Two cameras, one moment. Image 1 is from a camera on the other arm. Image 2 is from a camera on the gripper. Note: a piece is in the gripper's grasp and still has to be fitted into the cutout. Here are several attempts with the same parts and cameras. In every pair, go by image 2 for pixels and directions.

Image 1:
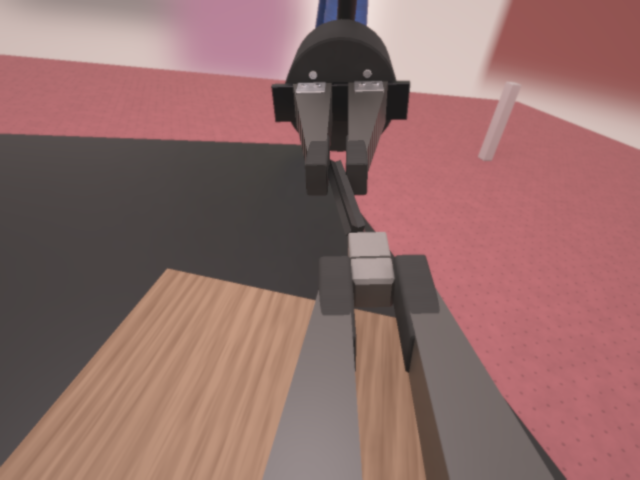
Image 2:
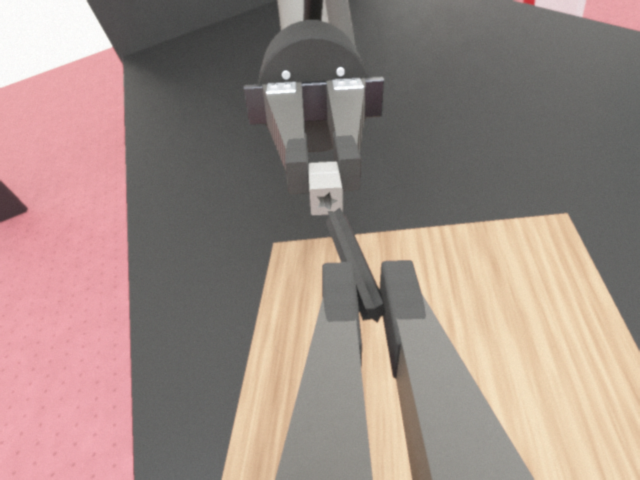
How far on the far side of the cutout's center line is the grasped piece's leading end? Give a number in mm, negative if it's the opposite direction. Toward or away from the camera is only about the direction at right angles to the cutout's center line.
1.3

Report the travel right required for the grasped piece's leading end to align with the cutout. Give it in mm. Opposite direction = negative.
-2.8

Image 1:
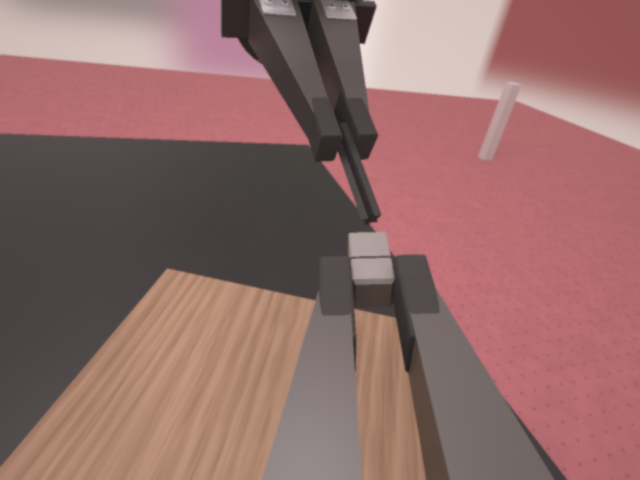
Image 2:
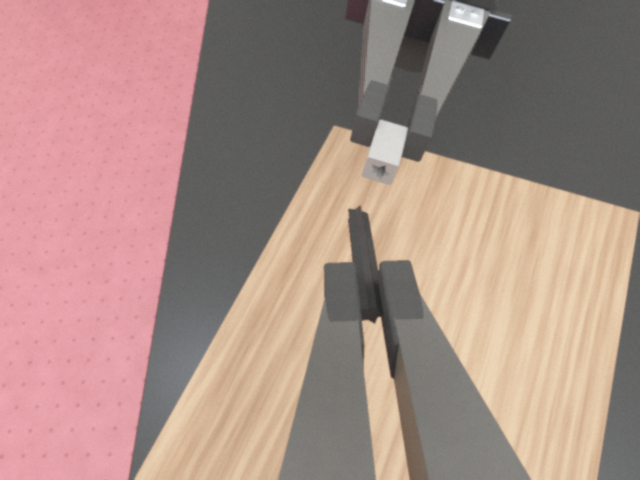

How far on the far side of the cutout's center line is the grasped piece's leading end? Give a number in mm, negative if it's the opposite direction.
3.5

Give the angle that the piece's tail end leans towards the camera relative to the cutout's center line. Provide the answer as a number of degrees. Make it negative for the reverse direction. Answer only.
22

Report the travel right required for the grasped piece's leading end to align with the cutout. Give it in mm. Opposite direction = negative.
3.9

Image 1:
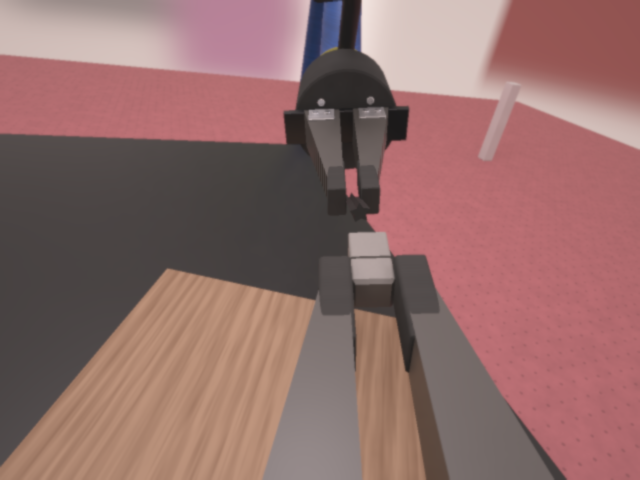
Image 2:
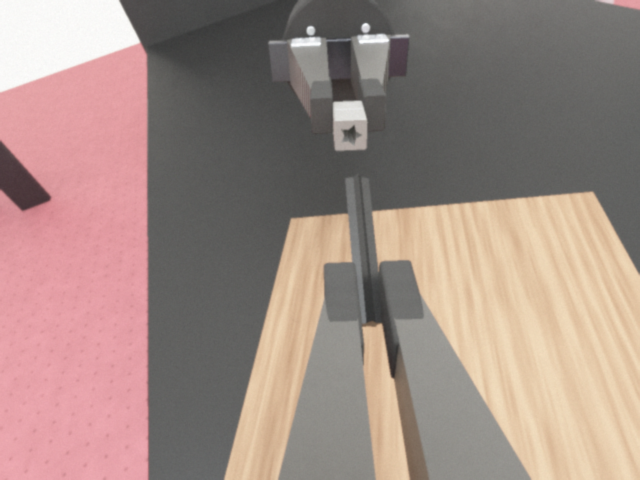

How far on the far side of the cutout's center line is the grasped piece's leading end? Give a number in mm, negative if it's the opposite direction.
5.2

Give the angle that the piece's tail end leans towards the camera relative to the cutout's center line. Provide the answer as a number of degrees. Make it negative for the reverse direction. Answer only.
-27

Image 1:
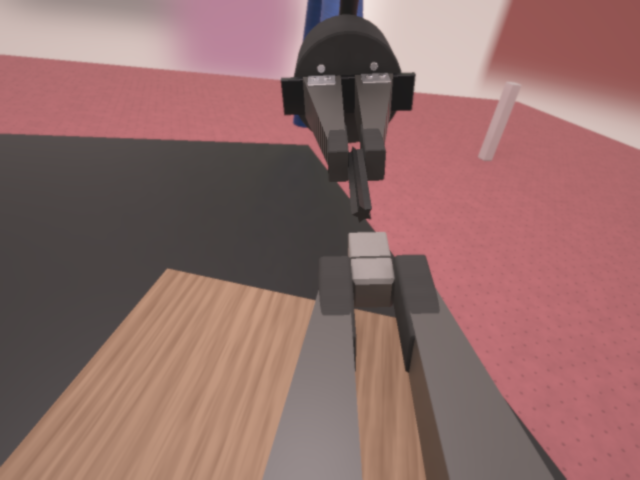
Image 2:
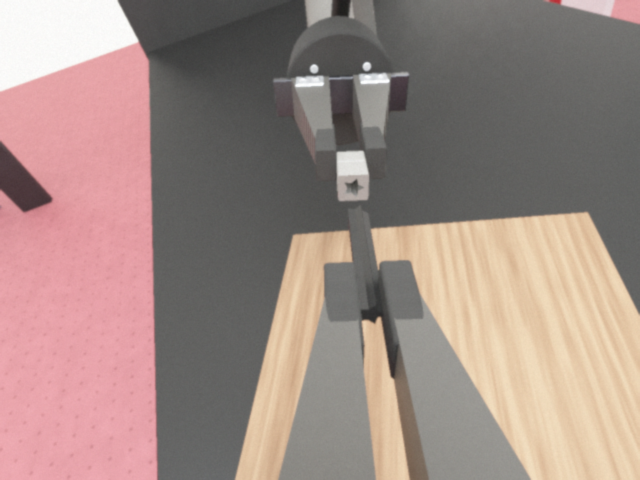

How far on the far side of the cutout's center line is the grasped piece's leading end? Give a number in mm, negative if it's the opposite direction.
0.0

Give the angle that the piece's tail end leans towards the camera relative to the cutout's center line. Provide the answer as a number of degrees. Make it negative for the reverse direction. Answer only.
0

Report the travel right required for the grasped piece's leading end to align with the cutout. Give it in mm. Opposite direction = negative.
0.0

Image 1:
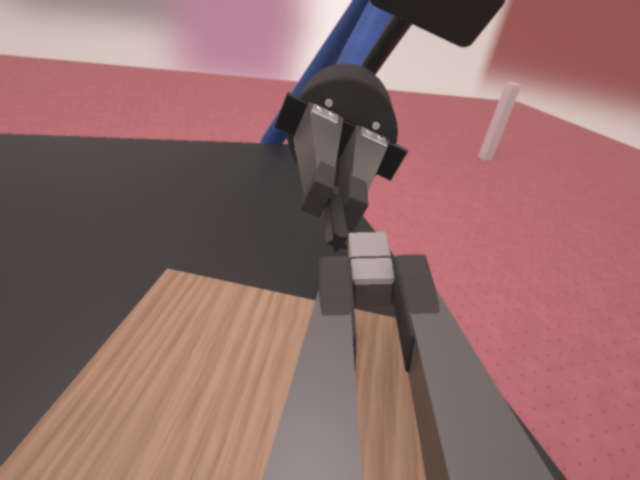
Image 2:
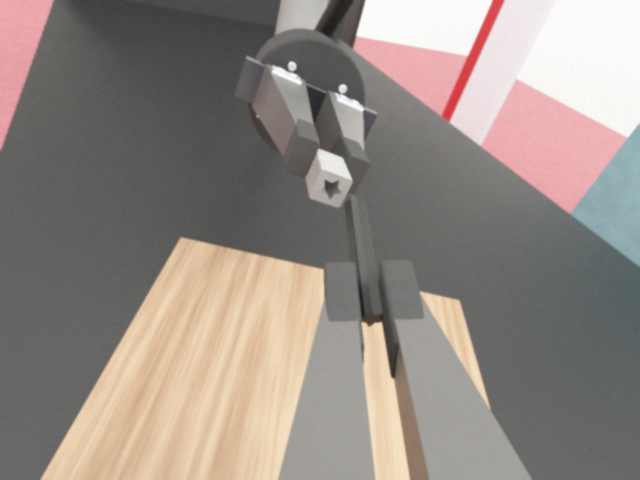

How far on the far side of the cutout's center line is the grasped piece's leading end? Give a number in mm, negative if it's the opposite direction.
7.0

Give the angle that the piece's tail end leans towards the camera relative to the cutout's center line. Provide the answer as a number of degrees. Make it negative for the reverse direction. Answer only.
-12

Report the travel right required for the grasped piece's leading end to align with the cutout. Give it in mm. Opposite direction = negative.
-7.4

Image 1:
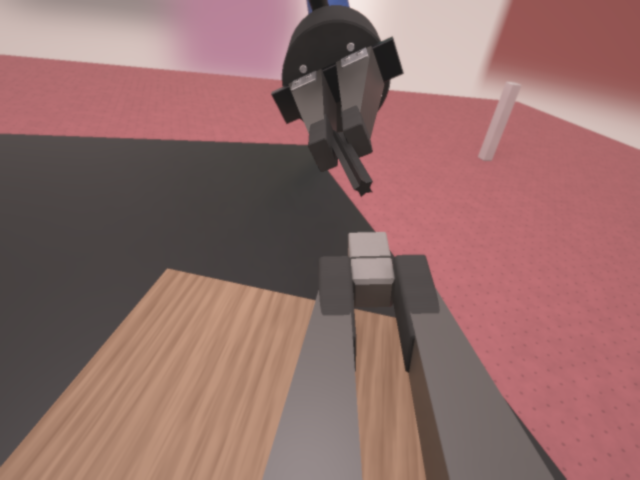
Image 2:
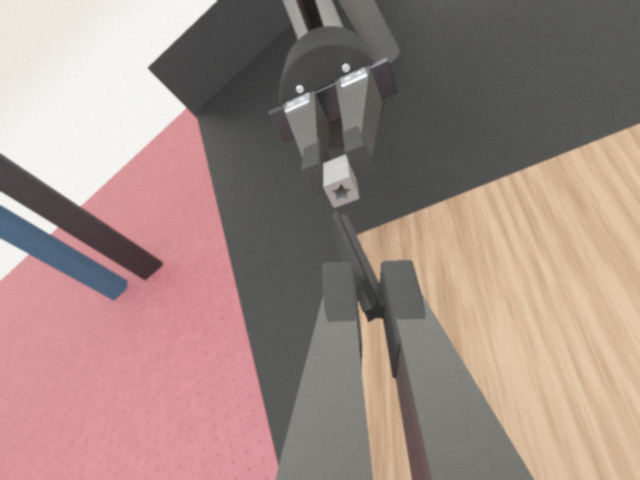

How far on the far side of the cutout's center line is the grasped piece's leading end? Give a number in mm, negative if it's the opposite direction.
-5.6

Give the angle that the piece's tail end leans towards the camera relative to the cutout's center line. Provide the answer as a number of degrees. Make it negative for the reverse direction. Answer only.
2

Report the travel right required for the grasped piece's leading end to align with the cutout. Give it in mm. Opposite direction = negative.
3.1
